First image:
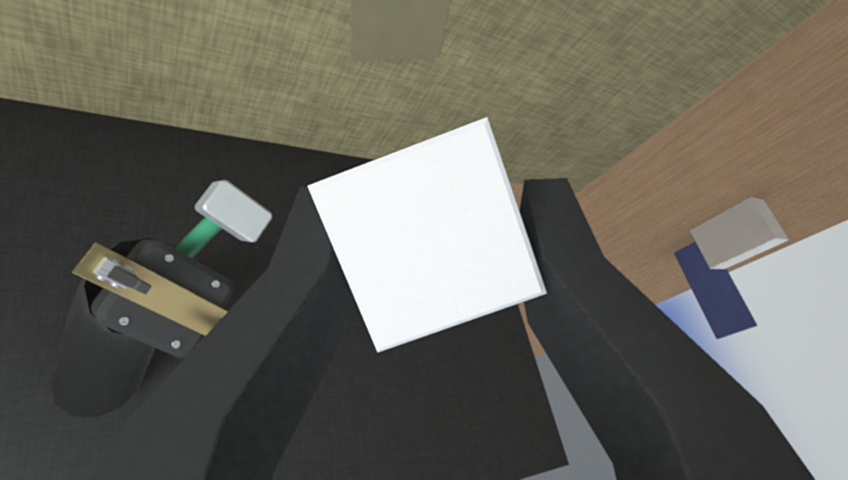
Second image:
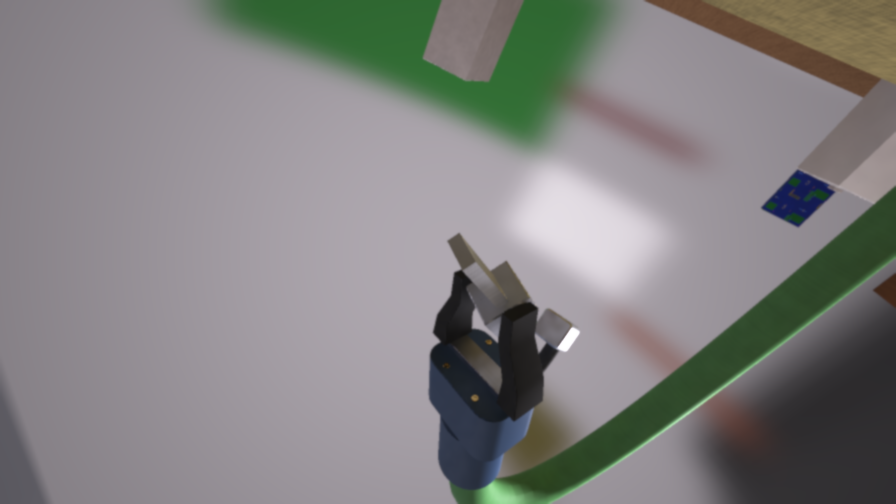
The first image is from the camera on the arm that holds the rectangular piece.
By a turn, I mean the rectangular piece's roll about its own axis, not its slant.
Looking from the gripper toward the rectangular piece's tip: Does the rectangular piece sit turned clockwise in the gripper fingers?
no
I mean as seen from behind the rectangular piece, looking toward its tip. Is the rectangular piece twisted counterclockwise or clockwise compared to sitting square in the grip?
counterclockwise
